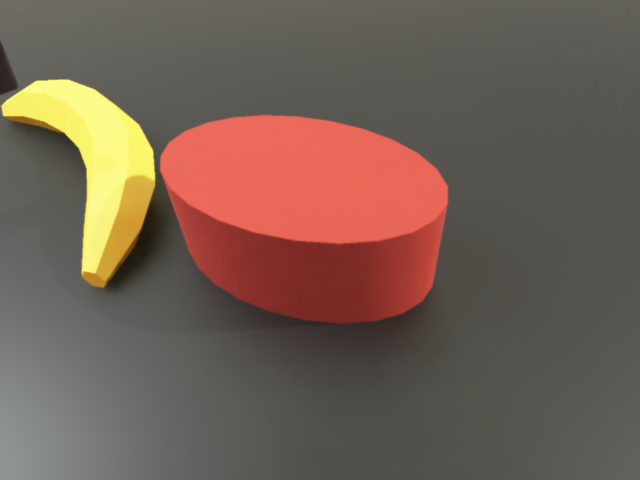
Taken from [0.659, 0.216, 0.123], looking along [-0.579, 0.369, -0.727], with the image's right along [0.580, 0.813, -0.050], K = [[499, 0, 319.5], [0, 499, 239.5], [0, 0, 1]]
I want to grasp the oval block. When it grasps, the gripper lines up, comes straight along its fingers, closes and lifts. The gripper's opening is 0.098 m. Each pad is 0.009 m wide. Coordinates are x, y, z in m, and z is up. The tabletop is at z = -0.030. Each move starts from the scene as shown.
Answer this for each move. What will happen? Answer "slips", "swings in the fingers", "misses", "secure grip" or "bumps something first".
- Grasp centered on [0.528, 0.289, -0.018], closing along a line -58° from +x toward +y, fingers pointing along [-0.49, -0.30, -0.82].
secure grip
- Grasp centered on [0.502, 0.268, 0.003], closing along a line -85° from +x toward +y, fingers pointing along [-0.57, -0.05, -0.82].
slips
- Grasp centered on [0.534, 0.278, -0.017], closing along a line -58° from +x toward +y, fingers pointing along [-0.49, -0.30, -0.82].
secure grip
